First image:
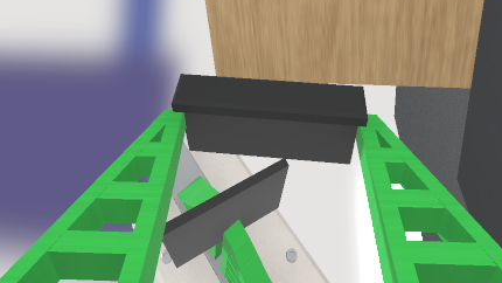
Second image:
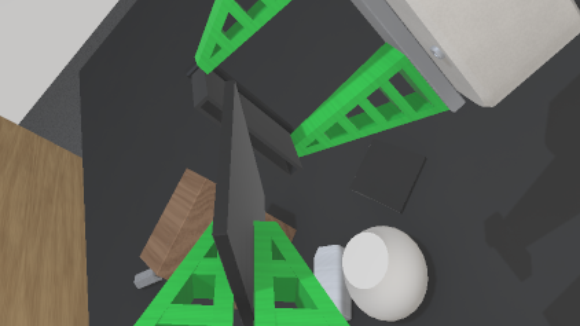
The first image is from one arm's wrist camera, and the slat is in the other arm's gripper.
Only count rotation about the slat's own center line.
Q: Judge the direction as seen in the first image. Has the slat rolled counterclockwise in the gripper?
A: No
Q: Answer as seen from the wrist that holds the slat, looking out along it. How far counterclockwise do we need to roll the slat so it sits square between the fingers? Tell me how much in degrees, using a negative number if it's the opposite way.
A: -12
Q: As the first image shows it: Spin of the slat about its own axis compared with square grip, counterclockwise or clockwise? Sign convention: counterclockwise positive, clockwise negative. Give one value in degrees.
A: -12
